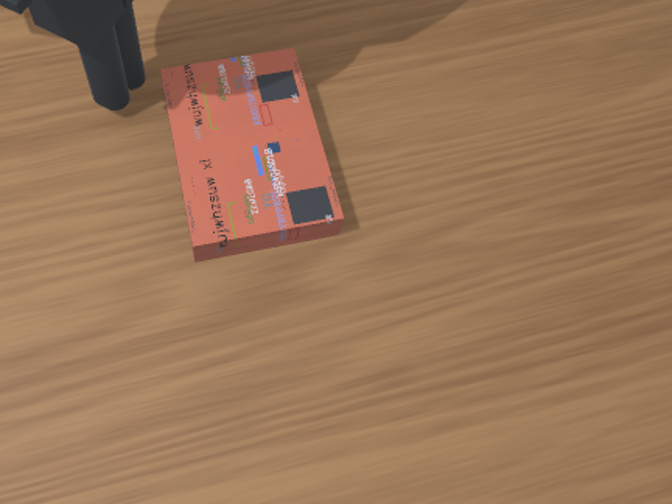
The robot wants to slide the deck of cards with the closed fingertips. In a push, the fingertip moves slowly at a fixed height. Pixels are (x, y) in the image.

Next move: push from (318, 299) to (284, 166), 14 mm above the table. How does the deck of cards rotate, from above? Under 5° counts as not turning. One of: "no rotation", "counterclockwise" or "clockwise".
counterclockwise
